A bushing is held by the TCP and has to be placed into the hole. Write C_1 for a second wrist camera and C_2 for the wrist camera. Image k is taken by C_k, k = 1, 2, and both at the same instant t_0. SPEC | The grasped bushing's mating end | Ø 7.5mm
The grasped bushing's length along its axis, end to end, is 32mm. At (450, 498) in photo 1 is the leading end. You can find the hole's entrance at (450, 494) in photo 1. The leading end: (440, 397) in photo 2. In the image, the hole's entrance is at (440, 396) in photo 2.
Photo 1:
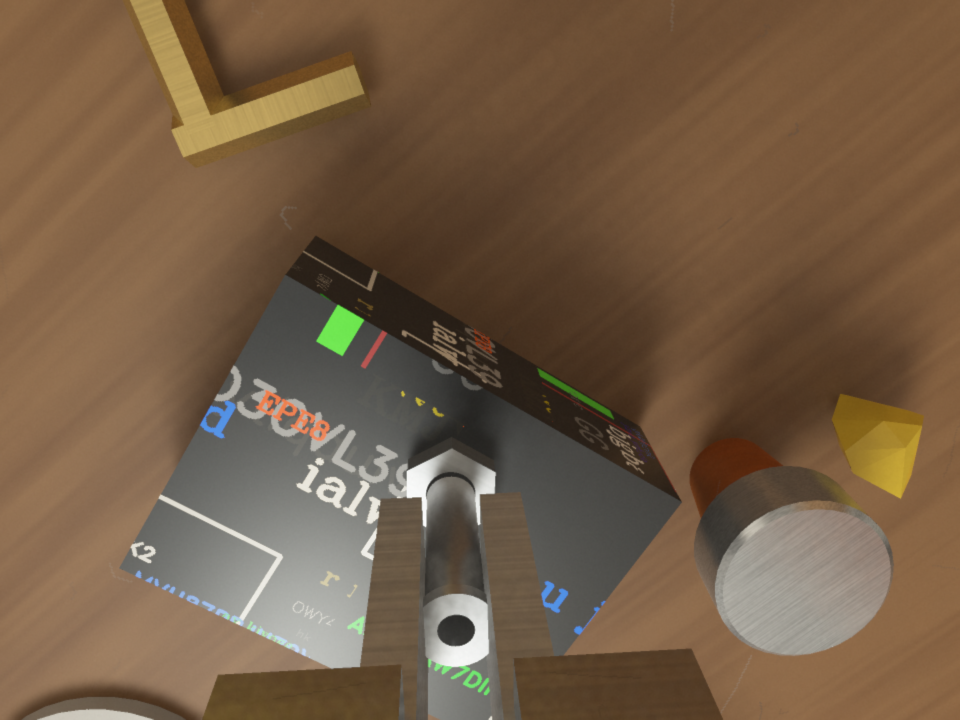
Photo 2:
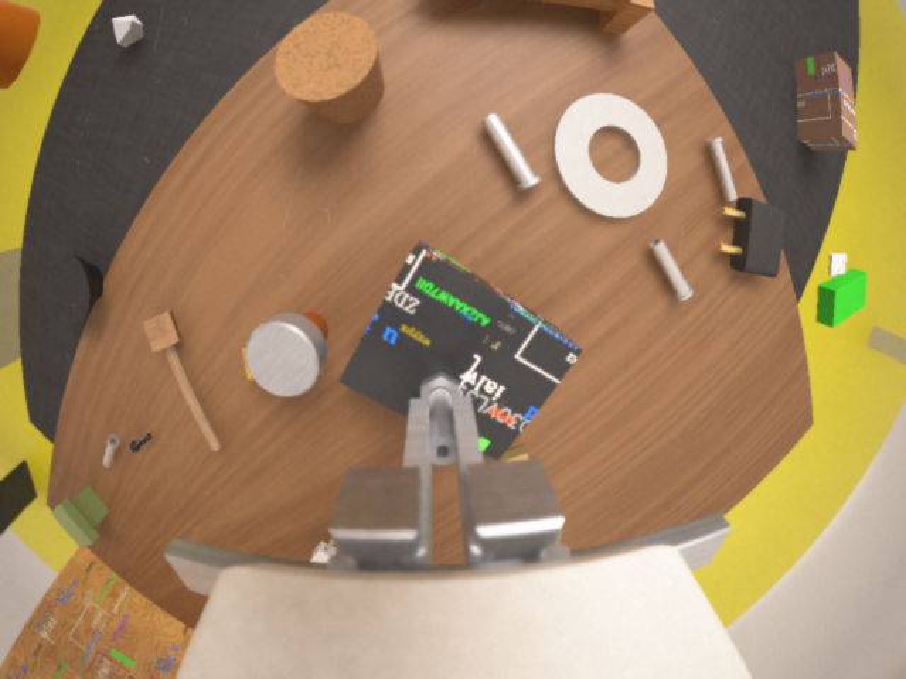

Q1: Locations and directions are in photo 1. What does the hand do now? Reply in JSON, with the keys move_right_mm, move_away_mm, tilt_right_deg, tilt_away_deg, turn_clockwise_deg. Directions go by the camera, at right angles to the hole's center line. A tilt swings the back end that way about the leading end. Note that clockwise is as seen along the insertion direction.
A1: {"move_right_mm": 0.0, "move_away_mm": -0.1, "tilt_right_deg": -1, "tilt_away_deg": 0, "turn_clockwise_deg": 0}
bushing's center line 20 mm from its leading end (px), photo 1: (453, 571)
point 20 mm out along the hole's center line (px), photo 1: (451, 566)
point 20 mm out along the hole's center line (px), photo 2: (442, 425)
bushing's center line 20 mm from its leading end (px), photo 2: (441, 427)
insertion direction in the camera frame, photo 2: [-0.06, -0.32, 0.94]
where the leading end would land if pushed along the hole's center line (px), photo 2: (440, 396)
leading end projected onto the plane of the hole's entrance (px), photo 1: (450, 494)
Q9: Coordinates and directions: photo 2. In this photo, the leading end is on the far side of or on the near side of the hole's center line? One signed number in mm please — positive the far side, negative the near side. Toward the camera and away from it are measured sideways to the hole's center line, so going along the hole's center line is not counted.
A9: -0.1
